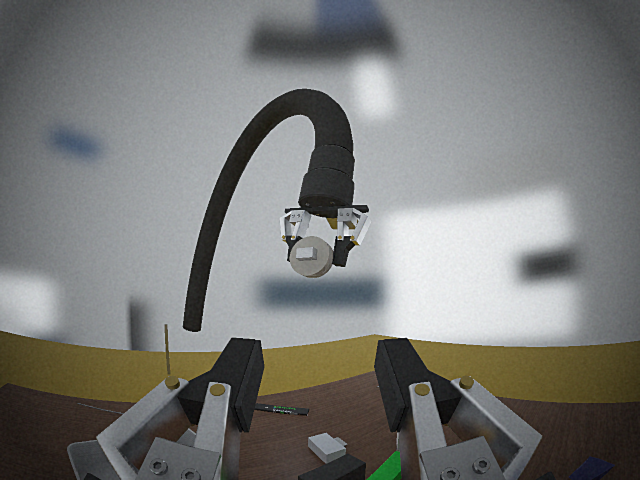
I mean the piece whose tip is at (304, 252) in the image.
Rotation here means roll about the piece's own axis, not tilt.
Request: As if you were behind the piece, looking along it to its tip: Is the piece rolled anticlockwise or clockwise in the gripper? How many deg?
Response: 6° clockwise
